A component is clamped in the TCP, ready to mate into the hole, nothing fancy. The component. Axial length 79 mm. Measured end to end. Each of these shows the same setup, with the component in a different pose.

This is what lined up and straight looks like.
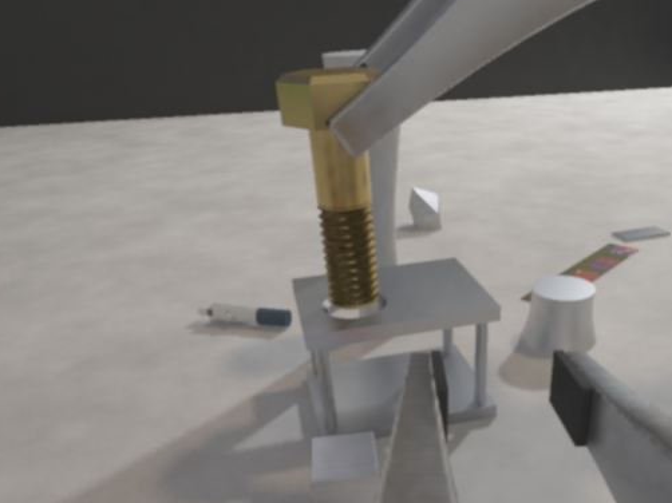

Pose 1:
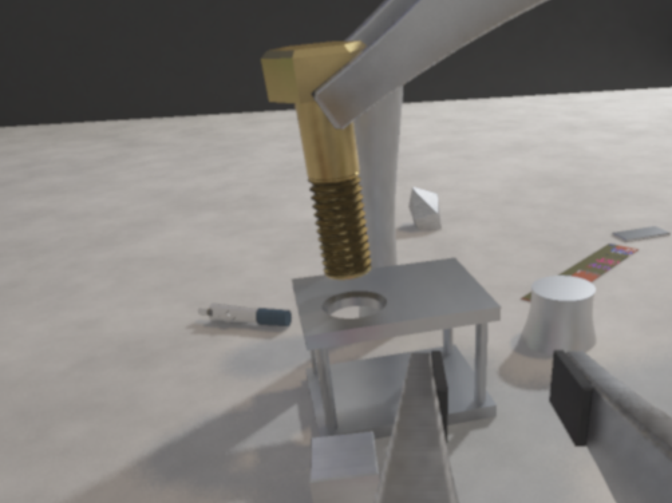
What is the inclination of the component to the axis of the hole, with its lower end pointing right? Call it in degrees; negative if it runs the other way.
3
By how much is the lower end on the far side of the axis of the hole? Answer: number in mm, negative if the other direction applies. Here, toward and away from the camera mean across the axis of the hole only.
13.1

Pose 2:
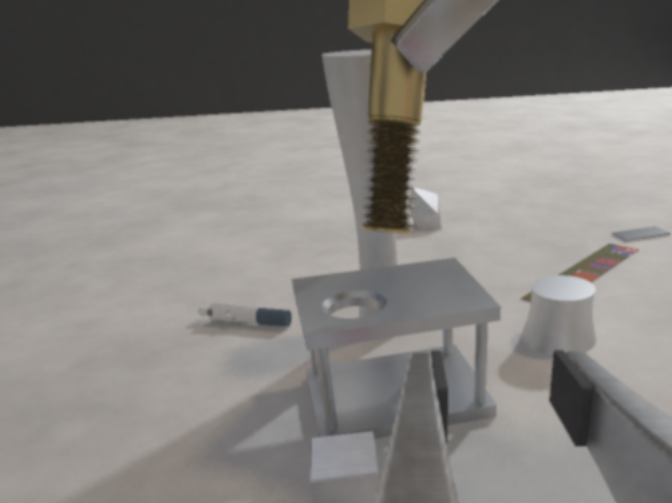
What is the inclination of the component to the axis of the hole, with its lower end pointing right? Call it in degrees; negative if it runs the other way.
-8
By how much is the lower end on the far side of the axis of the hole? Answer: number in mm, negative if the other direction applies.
4.4

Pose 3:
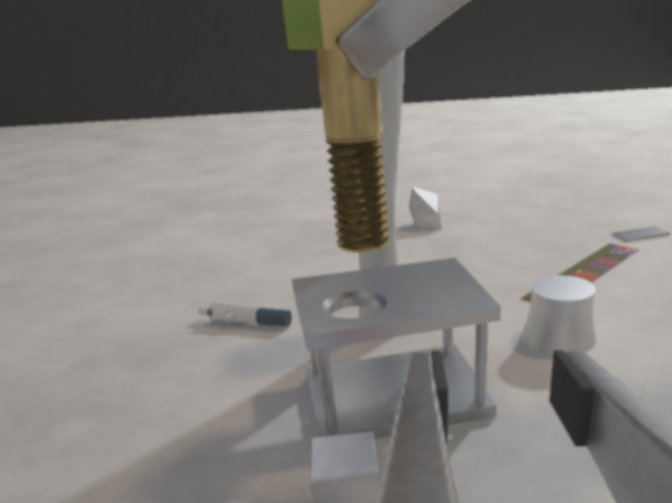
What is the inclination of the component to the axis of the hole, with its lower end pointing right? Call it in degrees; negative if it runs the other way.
0
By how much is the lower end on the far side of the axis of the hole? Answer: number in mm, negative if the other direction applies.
0.5

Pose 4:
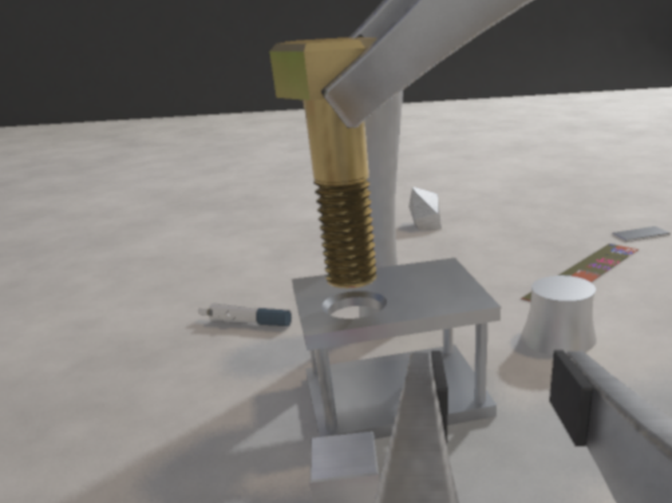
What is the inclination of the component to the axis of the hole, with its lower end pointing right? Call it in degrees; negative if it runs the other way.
0
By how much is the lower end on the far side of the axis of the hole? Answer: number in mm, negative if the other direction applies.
-0.2

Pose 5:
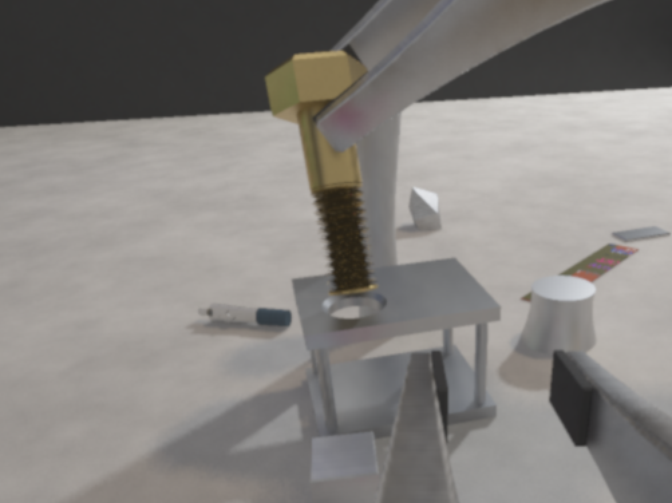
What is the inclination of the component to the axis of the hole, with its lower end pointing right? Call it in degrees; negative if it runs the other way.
4
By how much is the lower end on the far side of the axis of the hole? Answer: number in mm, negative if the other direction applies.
-4.4

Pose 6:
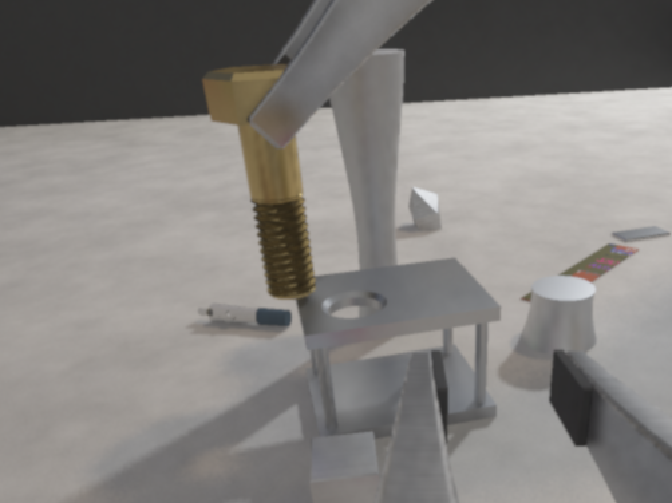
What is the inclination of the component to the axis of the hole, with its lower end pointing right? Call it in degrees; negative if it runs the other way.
0
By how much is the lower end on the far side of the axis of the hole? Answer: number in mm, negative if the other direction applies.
12.8
